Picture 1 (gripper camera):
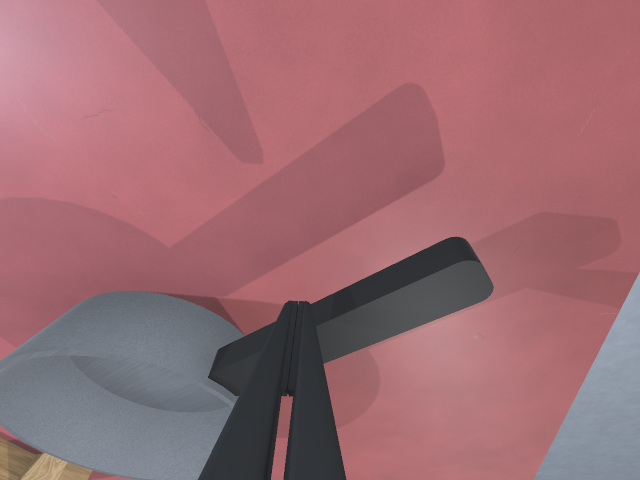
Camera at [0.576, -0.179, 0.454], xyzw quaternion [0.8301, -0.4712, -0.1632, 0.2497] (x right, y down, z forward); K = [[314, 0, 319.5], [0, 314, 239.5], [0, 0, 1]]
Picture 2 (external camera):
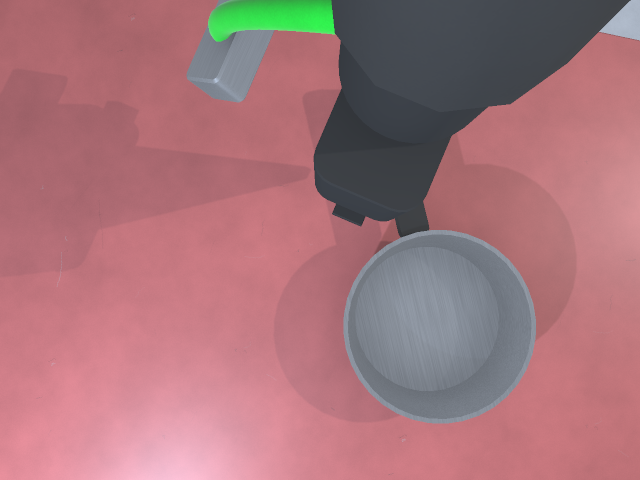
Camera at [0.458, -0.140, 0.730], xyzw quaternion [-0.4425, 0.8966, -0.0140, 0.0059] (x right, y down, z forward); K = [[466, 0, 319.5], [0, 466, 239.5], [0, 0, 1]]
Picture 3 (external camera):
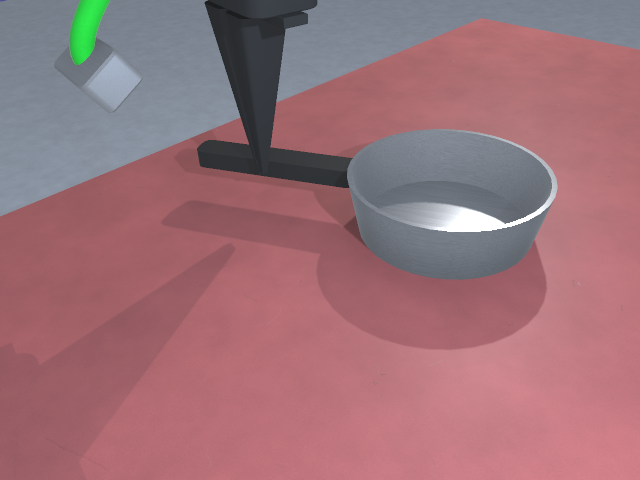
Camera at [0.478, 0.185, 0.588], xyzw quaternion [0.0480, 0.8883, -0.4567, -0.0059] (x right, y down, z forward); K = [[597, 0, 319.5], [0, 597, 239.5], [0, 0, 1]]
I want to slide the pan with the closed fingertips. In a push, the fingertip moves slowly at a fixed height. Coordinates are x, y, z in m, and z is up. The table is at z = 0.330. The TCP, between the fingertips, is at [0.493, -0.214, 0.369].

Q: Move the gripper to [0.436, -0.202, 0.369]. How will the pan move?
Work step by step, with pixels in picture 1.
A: The push goes from [298, 304] to [217, 366].
In picture 1, it goes mostly left.
The center of mass is at [164, 377]. Projected to the push's height, it's at [146, 415].
The push's line passes through the center of mass.
Pushing left, through the center of mass, slides it with almost no turn.
Answer: It slides along with almost no turn.

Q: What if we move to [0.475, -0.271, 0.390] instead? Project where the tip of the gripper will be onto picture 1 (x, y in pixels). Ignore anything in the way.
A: [395, 422]

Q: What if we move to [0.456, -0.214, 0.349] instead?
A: [267, 319]
